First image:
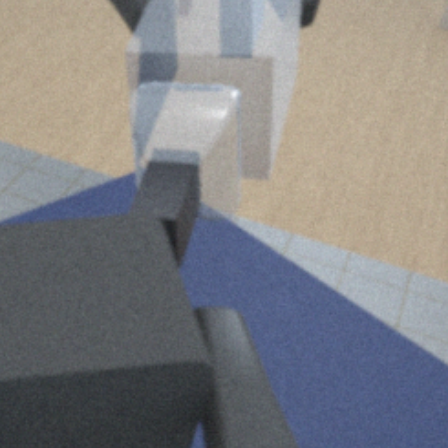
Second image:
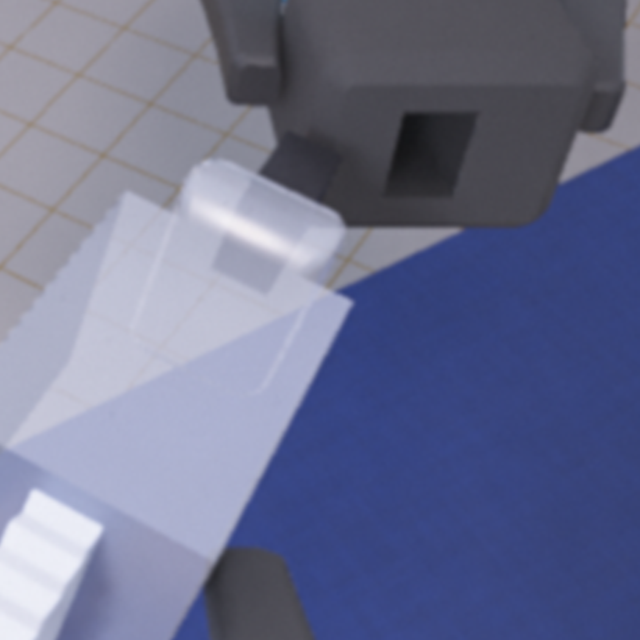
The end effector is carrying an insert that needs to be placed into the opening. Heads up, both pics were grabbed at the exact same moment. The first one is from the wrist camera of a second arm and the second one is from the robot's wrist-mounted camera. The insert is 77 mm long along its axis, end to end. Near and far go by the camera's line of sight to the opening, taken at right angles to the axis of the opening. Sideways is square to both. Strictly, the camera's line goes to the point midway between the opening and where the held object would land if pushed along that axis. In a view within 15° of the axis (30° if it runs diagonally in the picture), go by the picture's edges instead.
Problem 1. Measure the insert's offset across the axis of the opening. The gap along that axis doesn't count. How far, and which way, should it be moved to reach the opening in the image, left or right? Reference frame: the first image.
13.7 mm left
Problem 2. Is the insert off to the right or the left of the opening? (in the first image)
It's off to the right.
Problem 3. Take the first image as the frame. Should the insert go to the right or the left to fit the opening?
It should go to the left.
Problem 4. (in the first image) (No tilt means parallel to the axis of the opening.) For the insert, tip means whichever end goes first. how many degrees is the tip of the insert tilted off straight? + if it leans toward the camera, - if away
+8.2°
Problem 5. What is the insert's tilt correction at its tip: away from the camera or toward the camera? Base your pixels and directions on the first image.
The tip needs 8.2° away from the camera.
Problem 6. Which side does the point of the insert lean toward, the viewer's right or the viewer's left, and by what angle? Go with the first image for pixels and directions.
The viewer's left, 26.7°
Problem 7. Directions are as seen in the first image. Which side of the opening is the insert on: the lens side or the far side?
the far side
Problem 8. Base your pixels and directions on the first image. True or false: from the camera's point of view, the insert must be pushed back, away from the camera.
False
